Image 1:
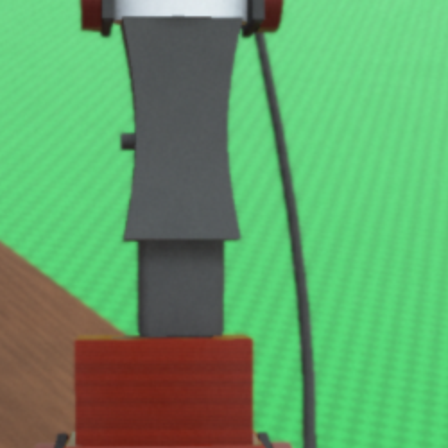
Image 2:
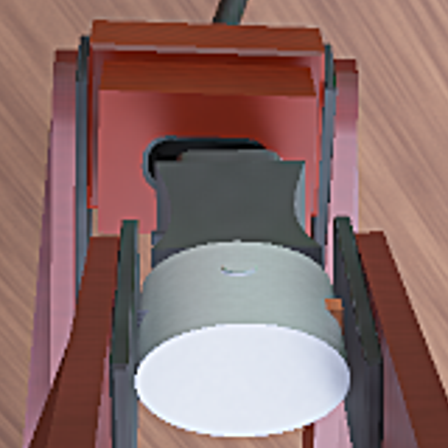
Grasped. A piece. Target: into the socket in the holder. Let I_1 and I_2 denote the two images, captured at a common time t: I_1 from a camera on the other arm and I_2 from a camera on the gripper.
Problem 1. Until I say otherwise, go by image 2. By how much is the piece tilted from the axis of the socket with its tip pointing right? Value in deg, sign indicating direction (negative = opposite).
0

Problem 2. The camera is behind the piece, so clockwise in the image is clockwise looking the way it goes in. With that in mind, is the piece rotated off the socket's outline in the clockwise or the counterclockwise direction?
It's rotated off in the counterclockwise direction.

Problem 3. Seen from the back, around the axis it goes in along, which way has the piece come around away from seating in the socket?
Counterclockwise

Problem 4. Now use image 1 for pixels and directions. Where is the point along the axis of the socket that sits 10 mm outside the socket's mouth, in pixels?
[162, 252]

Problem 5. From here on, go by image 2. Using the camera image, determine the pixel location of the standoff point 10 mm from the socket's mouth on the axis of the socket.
[207, 196]

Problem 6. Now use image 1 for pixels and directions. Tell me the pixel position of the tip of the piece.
[180, 335]

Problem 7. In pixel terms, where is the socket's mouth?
[162, 337]

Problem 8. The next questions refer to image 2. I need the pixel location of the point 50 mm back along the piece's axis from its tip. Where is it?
[241, 356]

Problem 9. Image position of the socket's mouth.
[206, 165]

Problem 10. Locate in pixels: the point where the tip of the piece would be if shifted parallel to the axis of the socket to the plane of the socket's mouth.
[228, 167]

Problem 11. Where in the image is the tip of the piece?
[228, 168]

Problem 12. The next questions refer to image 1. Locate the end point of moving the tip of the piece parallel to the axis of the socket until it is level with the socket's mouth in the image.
[180, 337]

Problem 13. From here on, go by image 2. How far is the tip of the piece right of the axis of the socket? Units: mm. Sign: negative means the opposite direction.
+2.1

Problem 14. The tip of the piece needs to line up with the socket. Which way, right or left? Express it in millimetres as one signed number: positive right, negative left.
-2.1
